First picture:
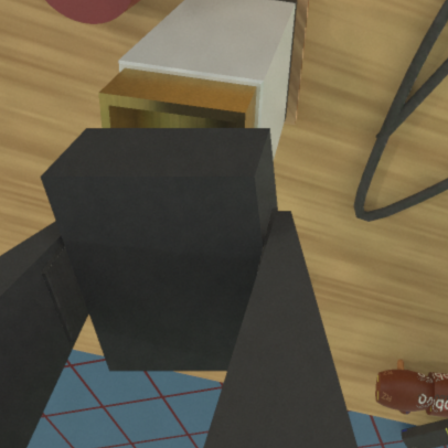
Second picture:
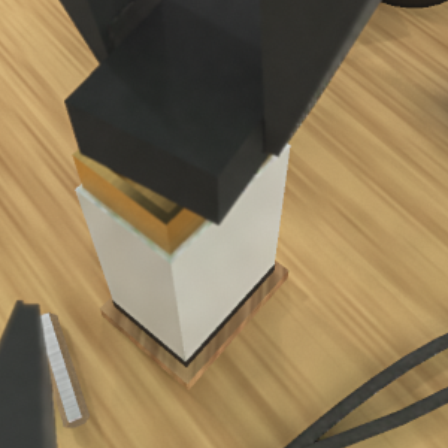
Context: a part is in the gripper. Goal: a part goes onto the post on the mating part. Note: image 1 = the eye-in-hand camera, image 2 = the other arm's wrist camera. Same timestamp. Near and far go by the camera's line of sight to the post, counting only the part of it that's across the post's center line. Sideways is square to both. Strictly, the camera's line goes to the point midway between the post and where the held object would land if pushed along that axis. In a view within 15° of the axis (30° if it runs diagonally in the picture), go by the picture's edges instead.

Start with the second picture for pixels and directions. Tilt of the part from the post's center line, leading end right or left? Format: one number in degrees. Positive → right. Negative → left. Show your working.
Leading end at (208, 112)
10 mm back along its center line: (207, 80)
If it were straight, that would be at (207, 80)
The difference has a component of 0.0 px right
At about 4.88 px/mm, that's 0.0 / 4.88 = 0.0 mm
Its tail end leans asin(0.0 / 10) = 0° that way
=> 0
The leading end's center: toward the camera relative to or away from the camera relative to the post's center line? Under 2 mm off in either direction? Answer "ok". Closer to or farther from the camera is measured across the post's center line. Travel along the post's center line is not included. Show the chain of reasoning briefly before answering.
The second picture: leading end at (208, 112), post at (181, 131)
The first picture: leading end at (198, 227), post at (174, 187)
Let g be the gap along the axis, d the offset away from the second picture's camera, and s the offset to the right in the second picture
s ≈ 6.5 mm
In the second picture it looks 3.5 mm out along the axis: 0.64 g + 0.77 d - 0.02 s = 3.5
In the first picture it looks 5.3 mm out along the axis: 0.63 g - 0.3 d - 0.71 s = 5.3
Solving: g = 12.9 mm, d = -6.0 mm
=> Toward
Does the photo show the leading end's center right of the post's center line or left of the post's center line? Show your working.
Leading end at (208, 112), post at (181, 131)
Gap along the axis ≈ 12.8 mm
Pushed straight on, it lands at (210, 149)
Its miss has a component of 27.3 px right
Scale that way ≈ 4.23 px/mm
Offset = 27.3 / 4.23 = 6.5 mm
=> Right
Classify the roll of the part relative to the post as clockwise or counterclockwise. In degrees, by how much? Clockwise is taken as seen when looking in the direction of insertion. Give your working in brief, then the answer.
Across its leading end, its midline runs from (145, 83) to (277, 144)
Matched to the post, that would run from (152, 76) to (270, 152)
So it's rolled about 9° counterclockwise
=> Counterclockwise, 9°
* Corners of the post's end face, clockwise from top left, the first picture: (98, 92), (245, 112), (237, 266), (113, 251)
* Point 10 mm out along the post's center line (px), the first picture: (159, 214)
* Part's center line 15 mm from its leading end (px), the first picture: (175, 279)
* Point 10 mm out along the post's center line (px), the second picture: (179, 103)
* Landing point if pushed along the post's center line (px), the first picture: (213, 191)
